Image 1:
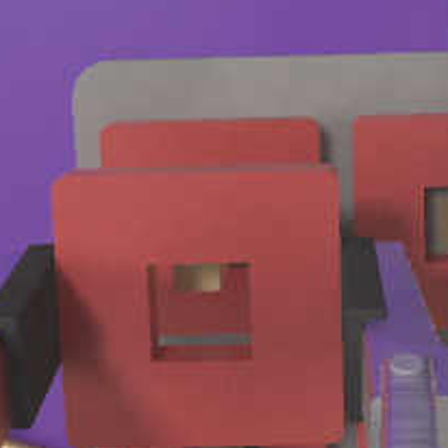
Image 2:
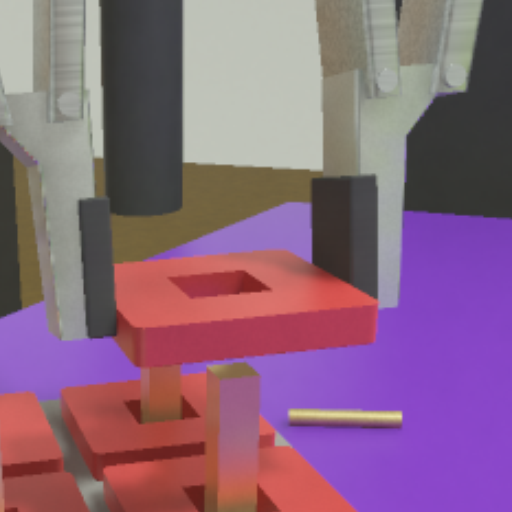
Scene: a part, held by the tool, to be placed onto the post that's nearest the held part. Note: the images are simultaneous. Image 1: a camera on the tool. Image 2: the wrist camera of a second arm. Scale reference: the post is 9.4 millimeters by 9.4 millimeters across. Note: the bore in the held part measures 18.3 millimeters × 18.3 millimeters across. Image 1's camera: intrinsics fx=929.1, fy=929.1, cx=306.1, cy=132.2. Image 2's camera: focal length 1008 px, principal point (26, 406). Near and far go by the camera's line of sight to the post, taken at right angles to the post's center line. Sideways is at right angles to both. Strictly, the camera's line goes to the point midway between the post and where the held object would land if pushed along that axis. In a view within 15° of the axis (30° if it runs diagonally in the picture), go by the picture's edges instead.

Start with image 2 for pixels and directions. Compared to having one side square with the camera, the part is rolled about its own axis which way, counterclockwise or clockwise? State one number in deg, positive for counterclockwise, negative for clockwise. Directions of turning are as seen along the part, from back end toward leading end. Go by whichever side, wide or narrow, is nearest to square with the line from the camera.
+19

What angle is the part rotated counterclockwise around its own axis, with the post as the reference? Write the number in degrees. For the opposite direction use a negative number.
0

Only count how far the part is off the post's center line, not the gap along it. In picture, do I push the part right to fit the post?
Yes

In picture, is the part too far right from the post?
No

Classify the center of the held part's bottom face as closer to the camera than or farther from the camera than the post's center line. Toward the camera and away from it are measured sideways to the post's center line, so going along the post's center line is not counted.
Farther

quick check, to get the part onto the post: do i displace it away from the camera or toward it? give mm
toward the camera, 1.5 mm
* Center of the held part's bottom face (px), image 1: (204, 298)
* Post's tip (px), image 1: (196, 268)
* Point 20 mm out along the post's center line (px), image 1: (182, 299)
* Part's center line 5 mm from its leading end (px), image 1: (201, 306)
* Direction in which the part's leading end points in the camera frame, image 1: [0.00, -0.13, 0.99]
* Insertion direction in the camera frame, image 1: [0.00, -0.13, 0.99]
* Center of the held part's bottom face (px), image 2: (217, 320)
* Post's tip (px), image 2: (233, 370)
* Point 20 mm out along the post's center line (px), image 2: (235, 284)
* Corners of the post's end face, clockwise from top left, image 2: (206, 365), (245, 361), (261, 375), (220, 379)
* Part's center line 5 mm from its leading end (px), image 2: (218, 298)
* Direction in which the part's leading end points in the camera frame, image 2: [0.05, 0.93, 0.37]
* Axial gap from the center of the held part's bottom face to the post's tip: 11.4 mm
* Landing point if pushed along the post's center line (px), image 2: (216, 368)
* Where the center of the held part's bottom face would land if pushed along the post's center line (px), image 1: (211, 281)
